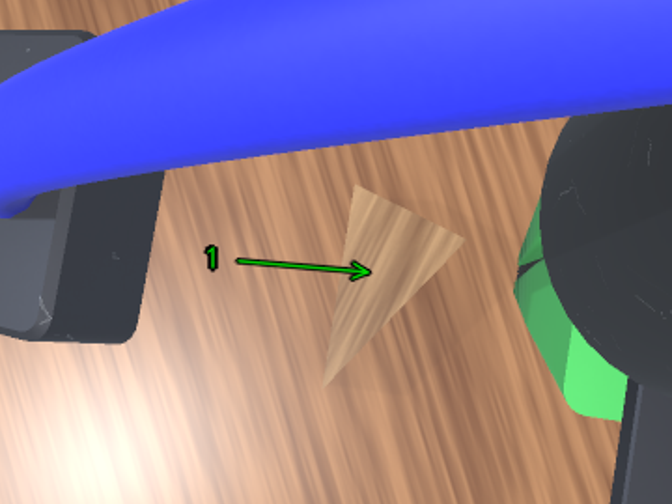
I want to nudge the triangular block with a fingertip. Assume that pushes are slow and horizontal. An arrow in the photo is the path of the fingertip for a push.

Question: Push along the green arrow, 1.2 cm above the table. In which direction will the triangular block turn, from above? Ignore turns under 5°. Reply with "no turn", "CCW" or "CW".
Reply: no turn
